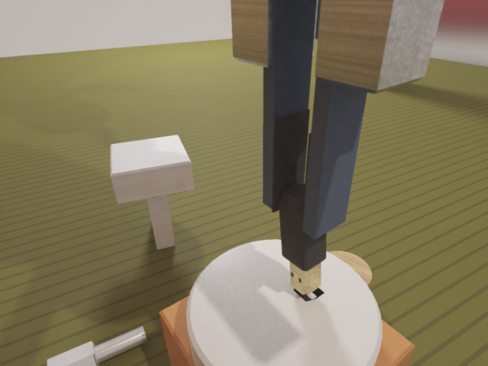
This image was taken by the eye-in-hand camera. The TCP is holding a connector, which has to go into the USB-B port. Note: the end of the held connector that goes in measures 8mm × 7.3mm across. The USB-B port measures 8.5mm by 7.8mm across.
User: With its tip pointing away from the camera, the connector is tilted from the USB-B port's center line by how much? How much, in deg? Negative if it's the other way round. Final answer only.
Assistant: -2
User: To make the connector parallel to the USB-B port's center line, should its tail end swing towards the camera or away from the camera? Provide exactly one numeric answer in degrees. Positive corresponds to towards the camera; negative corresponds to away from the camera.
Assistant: 2
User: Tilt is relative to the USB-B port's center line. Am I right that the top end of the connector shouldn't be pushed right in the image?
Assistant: No
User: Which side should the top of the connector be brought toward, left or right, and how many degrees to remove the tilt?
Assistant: Right, 6°
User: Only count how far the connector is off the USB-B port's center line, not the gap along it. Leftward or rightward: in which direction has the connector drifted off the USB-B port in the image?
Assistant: Leftward
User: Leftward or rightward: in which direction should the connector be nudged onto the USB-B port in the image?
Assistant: Rightward
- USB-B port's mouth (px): [307, 290]
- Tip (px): [304, 285]
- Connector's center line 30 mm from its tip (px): [302, 209]
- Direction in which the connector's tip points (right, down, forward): [0.10, 0.89, 0.45]
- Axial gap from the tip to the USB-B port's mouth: 2.7 mm
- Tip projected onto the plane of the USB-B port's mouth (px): [303, 290]
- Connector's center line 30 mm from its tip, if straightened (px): [312, 212]
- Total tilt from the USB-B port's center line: 6 degrees
